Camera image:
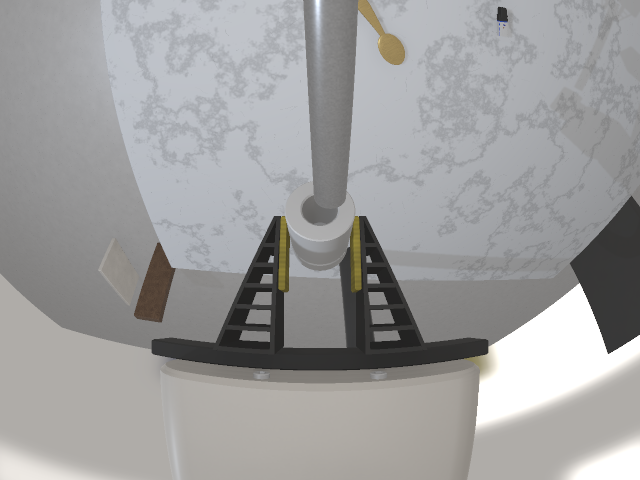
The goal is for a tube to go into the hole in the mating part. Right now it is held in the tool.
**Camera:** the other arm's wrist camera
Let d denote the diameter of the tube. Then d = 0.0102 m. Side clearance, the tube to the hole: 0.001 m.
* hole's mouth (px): (319, 208)
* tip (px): (329, 196)
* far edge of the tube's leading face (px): (330, 184)
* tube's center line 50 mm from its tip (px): (330, 34)
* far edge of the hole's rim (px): (320, 193)
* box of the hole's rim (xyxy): [302, 193, 337, 224]
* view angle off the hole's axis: 31°
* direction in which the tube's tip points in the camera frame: [0.02, 0.53, 0.85]

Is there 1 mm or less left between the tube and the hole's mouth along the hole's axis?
no
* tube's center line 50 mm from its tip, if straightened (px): (337, 45)
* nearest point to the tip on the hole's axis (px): (319, 197)
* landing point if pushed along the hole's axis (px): (329, 207)

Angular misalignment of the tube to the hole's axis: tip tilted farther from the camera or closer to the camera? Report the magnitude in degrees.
closer, 8°

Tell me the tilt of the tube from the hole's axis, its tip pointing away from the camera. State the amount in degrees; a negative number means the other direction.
-8

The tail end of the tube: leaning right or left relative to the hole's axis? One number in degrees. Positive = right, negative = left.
-1

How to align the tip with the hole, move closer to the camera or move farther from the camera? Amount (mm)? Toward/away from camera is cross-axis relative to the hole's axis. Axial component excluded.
closer, 0.4 mm

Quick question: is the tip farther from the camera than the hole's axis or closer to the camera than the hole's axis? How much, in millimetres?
farther, 0.4 mm

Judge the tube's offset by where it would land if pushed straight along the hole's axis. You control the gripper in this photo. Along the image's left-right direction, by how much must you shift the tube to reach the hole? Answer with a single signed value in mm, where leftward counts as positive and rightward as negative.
+3.1 mm

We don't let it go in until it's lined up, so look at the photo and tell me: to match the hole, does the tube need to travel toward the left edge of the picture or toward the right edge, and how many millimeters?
Toward the left edge, 3.1 mm
